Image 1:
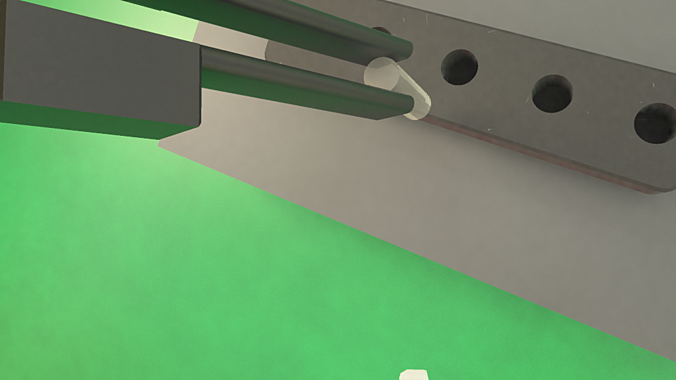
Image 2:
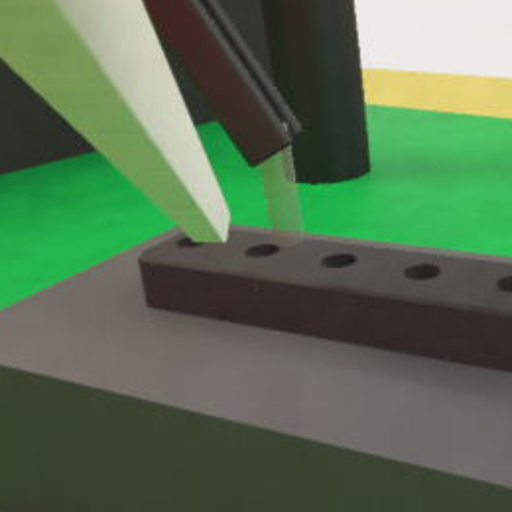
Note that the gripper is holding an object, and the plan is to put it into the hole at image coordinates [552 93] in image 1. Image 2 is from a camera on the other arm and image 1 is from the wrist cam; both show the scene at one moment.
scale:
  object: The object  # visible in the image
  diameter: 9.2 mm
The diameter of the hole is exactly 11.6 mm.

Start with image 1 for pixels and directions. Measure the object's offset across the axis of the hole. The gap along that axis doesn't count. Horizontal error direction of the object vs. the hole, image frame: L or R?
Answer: L
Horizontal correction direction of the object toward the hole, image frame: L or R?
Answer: R
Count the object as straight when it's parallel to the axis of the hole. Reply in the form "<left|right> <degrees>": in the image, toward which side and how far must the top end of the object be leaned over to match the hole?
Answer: right 3
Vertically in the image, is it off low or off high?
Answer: Low
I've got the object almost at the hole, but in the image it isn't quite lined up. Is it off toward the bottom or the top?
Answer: bottom
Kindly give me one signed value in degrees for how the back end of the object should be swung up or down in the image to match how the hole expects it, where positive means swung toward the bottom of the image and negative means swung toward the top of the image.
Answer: +2°
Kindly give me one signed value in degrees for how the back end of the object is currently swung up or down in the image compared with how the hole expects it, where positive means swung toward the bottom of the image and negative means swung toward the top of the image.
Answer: -2°
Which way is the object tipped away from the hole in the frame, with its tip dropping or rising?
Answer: dropping
